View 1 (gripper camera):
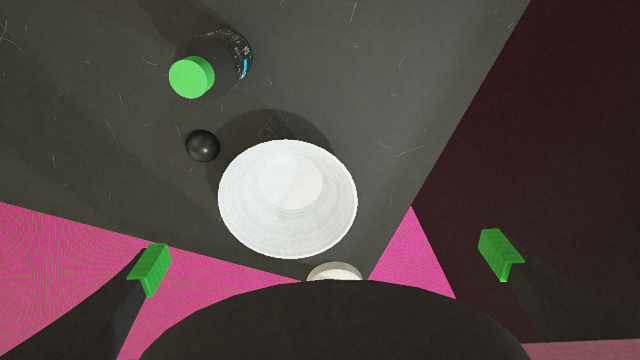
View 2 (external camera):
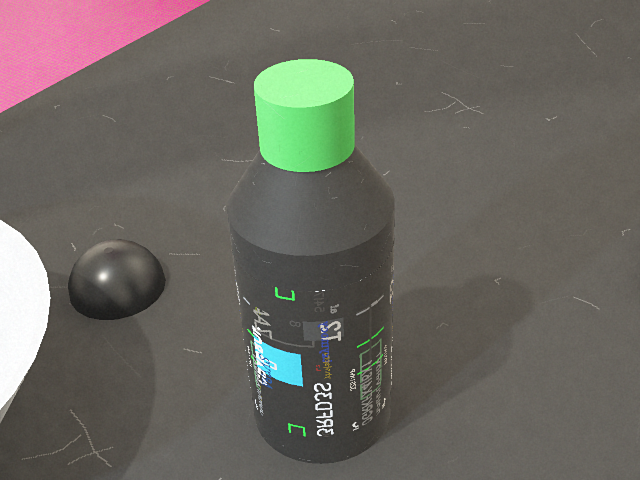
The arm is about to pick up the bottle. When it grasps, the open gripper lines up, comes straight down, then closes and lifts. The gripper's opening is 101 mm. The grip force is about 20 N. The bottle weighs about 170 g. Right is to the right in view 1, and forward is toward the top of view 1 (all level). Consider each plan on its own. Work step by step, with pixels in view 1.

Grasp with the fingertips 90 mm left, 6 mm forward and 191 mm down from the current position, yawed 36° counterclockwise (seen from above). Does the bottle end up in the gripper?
Open fingertips: (167, 128) and (253, 51)
Their height above the table: 117 mm
Way in: clear.
The fingers overlap it by 21 mm from their tips.
They meet a corner or a slope.
That's too steep for friction to hold.
Answer: No.

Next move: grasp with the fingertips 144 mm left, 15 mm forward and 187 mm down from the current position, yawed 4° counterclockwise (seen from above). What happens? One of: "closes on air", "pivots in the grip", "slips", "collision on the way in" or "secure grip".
Open fingertips: (75, 90) and (198, 75)
Their height above the table: 120 mm
Way in: a finger hits the bottle at (193, 84).
Answer: collision on the way in

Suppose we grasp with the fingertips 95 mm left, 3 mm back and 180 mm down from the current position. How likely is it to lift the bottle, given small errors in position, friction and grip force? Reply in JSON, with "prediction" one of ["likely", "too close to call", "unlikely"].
Open fingertips: (137, 109) and (262, 104)
Their height above the table: 128 mm
Way in: clear.
Between the pads: nothing. They close 7 mm to the side of it.
Answer: {"prediction": "unlikely"}

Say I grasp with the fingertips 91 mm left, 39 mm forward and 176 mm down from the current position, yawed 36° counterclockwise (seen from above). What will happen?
Open fingertips: (149, 94) and (243, 4)
Their height above the table: 132 mm
Way in: clear.
The fingers overlap it by 6 mm from their tips.
They only catch its edge, so the first finger pushes it aside.
Answer: A finger catches its edge, and pushes it aside.

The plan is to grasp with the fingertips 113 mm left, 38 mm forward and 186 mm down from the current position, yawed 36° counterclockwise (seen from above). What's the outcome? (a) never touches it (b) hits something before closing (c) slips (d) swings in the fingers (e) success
Open fingertips: (128, 93) and (216, 6)
Their height above the table: 122 mm
Way in: clear.
Between the pads: nothing. They close 7 mm to the side of it.
Answer: a
